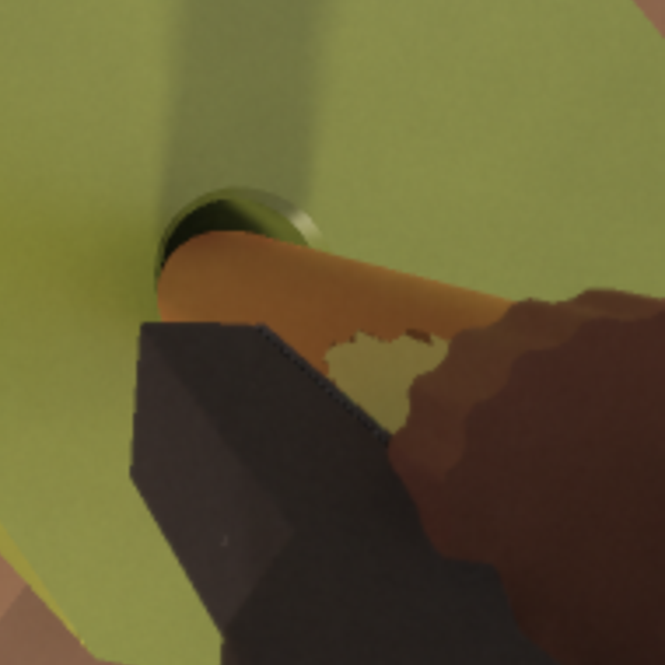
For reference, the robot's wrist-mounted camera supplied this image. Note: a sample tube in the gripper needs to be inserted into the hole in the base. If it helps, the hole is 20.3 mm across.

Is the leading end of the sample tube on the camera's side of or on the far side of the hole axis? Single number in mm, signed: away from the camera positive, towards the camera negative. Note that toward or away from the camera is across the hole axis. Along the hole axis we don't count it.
-3.6
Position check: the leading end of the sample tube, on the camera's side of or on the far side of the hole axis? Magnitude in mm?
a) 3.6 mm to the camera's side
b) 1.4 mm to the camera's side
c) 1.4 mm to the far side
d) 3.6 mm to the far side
a
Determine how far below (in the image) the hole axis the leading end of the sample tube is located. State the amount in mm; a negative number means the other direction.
3.3
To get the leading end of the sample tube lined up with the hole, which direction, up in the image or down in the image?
up
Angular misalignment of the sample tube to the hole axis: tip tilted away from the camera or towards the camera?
away
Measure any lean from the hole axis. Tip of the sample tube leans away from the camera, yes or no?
Yes
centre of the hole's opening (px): [246, 279]
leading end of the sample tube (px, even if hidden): [235, 303]
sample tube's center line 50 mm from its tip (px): [351, 365]
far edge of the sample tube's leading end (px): [307, 326]
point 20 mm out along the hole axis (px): [340, 306]
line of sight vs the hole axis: 28°
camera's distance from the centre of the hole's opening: 19.1 cm
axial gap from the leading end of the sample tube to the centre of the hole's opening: 5.5 mm
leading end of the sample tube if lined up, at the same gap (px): [269, 286]
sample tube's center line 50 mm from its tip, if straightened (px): [544, 406]
